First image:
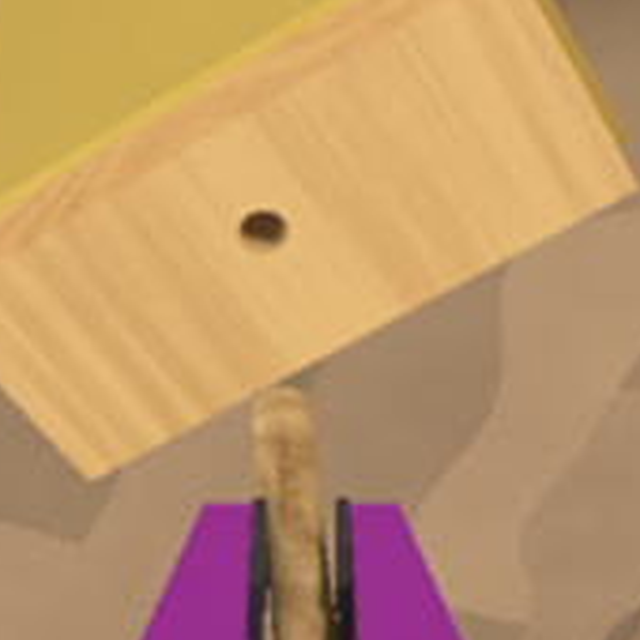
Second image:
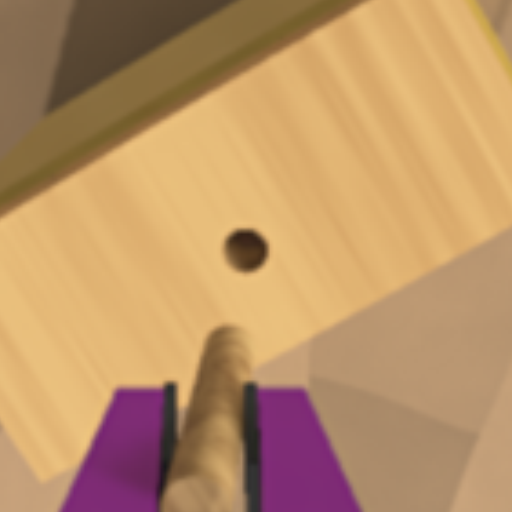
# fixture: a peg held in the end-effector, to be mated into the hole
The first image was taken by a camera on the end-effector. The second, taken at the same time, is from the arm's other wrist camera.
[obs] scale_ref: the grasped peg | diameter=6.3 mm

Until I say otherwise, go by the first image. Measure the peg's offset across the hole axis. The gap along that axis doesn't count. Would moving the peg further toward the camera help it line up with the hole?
No

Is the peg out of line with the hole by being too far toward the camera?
Yes

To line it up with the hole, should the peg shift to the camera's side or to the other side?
the other side
